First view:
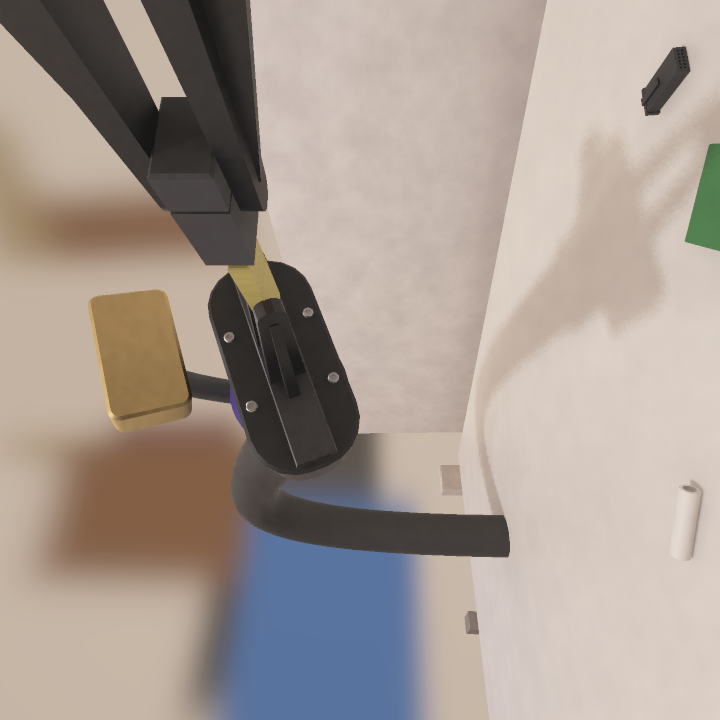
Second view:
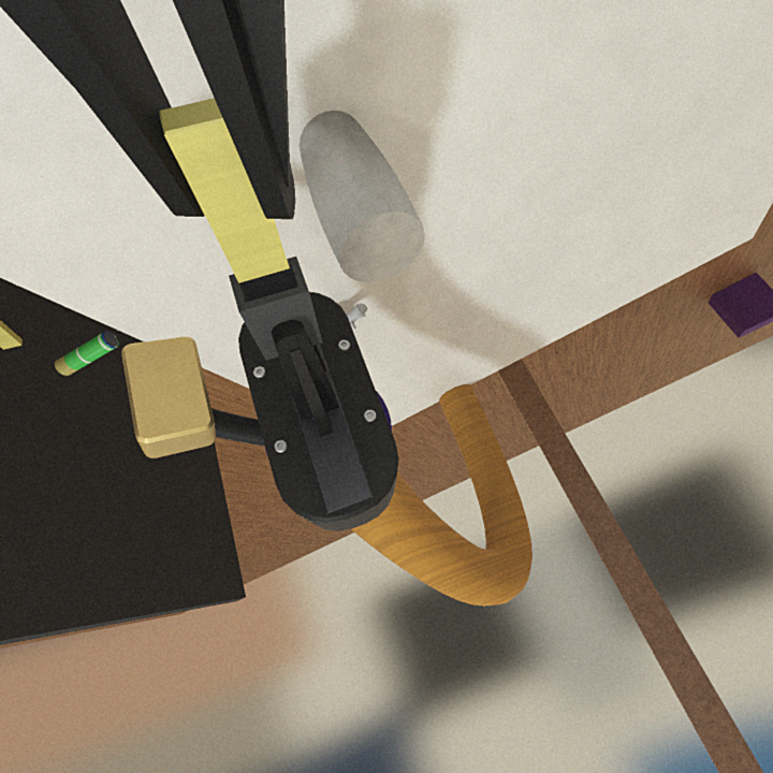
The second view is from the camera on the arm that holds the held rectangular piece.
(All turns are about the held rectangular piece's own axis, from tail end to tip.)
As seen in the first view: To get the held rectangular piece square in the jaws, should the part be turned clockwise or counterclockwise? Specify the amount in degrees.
21° counterclockwise

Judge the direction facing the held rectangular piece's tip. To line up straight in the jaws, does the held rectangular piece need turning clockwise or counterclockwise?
Counterclockwise
